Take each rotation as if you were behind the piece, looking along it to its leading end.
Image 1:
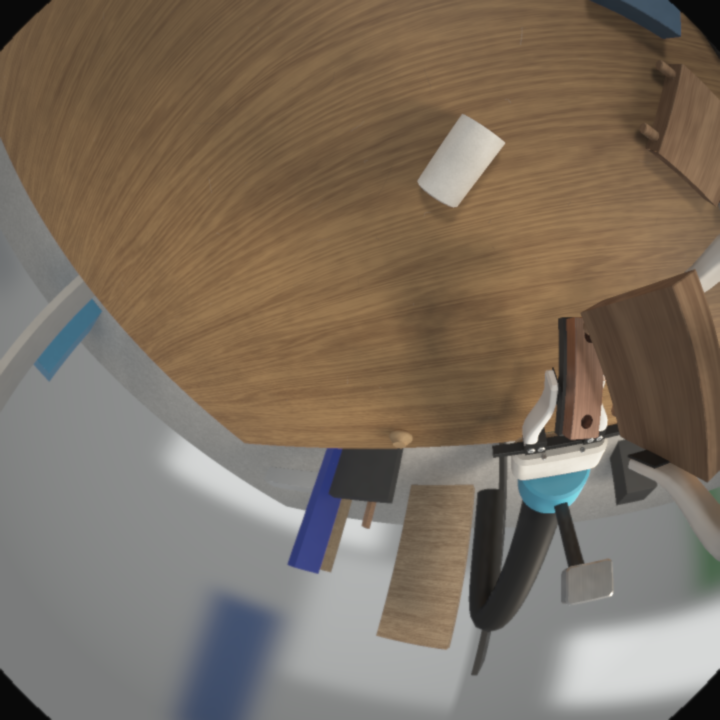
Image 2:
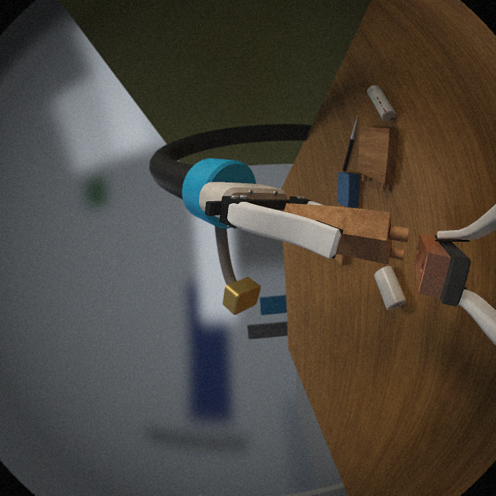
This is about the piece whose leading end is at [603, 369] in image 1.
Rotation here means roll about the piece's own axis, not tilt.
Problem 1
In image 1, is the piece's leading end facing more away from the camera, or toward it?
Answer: Away
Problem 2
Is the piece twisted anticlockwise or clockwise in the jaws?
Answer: Anticlockwise
